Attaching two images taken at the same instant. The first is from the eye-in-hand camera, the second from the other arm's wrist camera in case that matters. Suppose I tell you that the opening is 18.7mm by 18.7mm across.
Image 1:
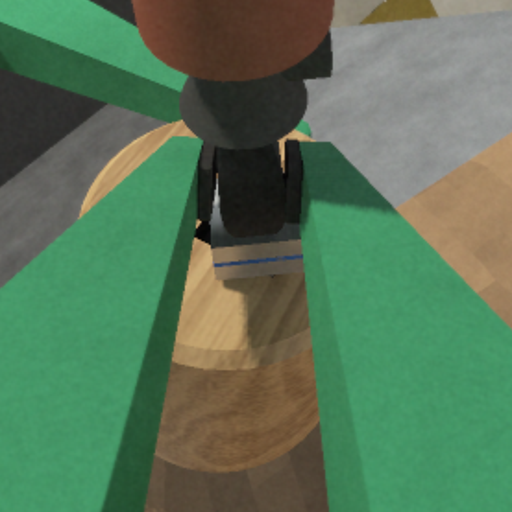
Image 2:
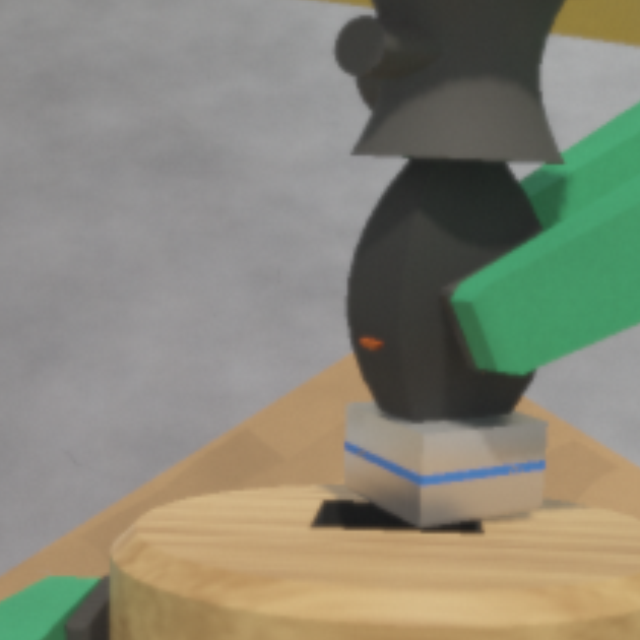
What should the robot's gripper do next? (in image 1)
Tilt the grasped piece's tail end 6.9 degrees to the right and 2.7 degrees nearer to the camera, pivoting on its tip. Roll it 32.7 degrees clockwise, as seen from its tail end. Shift the grasped piece 1.0 mm to the left and 5.7 mm further from the camera. Then guide it straight in.
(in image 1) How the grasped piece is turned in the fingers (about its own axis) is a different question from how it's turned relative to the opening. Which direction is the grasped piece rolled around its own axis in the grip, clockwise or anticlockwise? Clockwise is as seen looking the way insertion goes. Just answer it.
anticlockwise
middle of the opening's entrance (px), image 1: (253, 222)
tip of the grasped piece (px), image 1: (256, 241)
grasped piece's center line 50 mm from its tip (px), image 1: (238, 42)
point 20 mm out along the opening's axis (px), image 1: (259, 159)
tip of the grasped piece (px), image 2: (440, 499)
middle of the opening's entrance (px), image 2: (398, 515)
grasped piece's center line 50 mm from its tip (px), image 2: (463, 50)
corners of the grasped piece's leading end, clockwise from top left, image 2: (348, 489), (458, 475), (536, 509), (420, 528)
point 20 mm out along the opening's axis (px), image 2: (405, 340)
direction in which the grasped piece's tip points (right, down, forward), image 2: [-0.04, 0.97, 0.23]
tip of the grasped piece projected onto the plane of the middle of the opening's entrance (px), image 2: (440, 512)
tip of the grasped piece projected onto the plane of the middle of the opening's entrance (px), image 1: (256, 246)
